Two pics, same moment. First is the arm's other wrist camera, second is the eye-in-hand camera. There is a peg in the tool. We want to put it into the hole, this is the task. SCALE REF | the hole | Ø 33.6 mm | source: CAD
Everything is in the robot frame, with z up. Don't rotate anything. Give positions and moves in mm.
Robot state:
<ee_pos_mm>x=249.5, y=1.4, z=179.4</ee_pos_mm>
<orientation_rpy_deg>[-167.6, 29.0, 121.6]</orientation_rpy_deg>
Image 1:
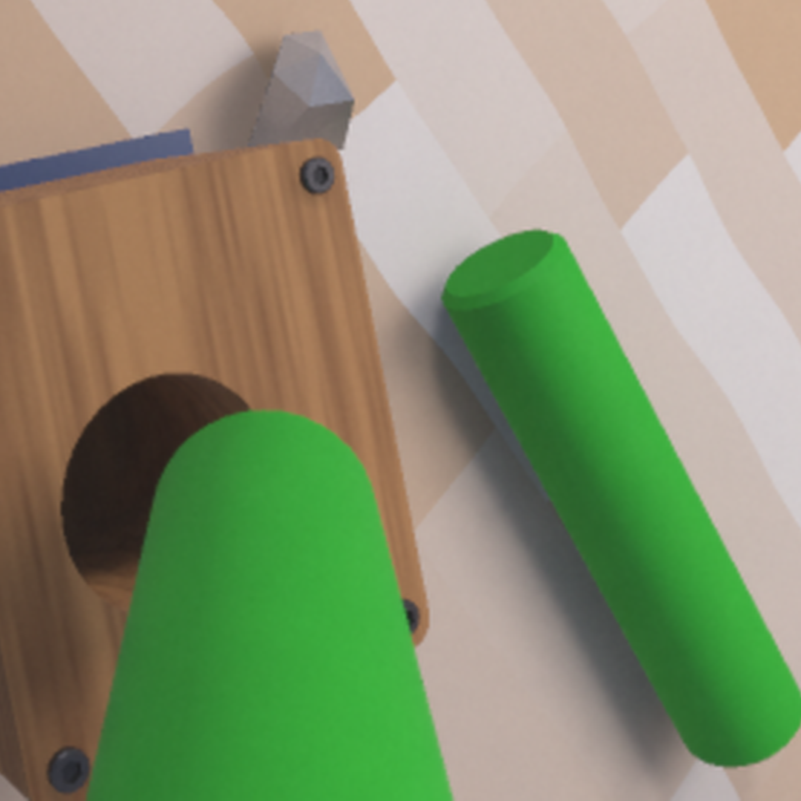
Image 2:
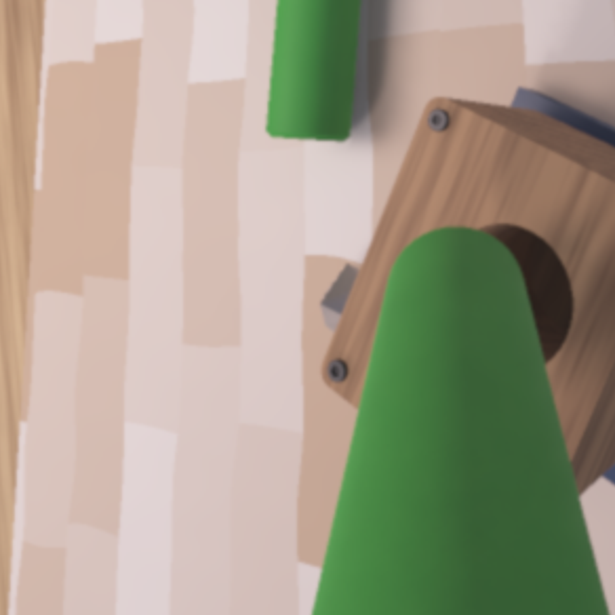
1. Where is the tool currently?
x=249.5, y=1.4, z=179.4
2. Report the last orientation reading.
[-167.6, 29.0, 121.6]
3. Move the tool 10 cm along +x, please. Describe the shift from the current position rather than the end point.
x=100.0, y=0.0, z=0.0
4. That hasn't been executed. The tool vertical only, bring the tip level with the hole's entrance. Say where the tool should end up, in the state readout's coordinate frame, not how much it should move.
x=249.5, y=1.4, z=162.0
